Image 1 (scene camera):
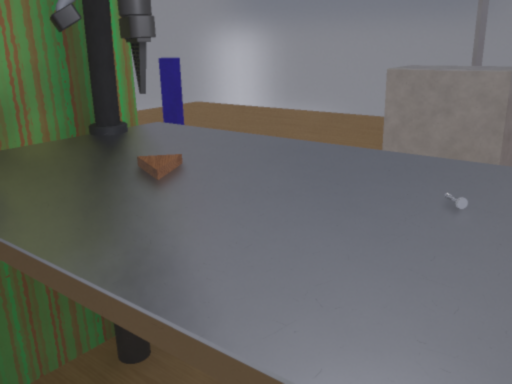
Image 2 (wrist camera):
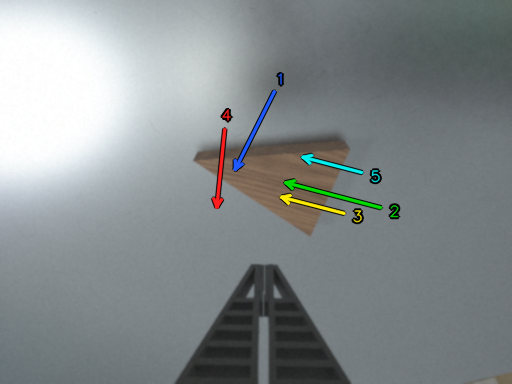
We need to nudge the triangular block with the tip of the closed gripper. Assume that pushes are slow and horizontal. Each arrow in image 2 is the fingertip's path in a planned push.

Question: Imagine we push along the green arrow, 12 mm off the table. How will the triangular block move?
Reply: It slides along with almost no turn.

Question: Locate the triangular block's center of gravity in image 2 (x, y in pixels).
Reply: [284, 179]
